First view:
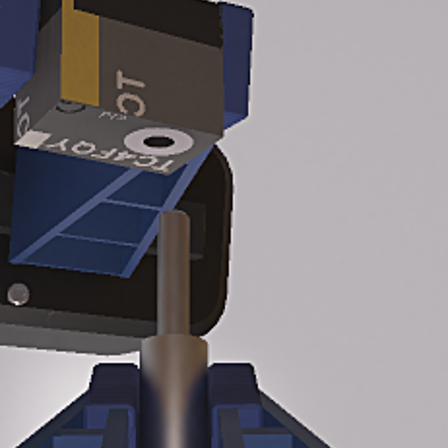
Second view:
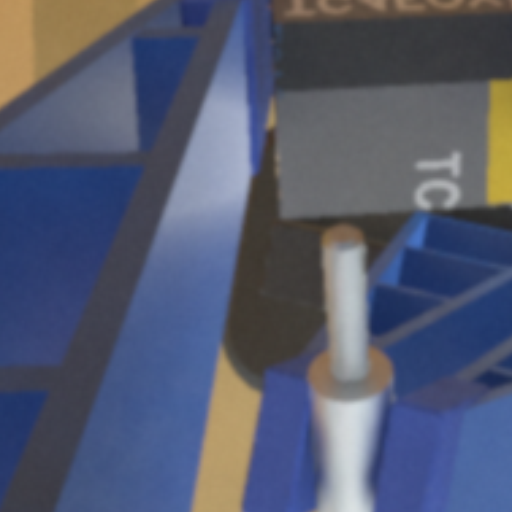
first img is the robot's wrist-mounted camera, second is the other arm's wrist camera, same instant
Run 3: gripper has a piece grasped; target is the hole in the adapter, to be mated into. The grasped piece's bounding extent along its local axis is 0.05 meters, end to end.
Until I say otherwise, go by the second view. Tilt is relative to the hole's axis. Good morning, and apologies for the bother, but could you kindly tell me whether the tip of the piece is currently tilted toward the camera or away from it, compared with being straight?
Toward
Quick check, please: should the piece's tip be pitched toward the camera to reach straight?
No
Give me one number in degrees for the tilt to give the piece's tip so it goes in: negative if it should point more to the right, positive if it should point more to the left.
-1.6°
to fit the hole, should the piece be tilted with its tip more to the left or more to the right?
right
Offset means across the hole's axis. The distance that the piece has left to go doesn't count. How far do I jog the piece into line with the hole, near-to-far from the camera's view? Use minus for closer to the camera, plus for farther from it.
-3 mm
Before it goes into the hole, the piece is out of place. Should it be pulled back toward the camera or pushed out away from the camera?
Pulled back
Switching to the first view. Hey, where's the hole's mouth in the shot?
[158, 141]
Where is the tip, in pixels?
[173, 213]
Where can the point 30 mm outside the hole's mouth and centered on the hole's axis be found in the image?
[159, 357]
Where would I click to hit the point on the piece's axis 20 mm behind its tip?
[173, 359]
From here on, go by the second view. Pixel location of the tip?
[342, 233]
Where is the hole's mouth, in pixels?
[350, 153]
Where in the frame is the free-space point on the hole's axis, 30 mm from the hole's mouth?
[354, 403]
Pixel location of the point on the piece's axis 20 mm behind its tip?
[351, 387]
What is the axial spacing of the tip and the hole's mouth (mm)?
11
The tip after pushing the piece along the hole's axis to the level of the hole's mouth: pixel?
[340, 137]
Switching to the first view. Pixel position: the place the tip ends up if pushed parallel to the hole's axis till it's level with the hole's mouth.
[173, 135]
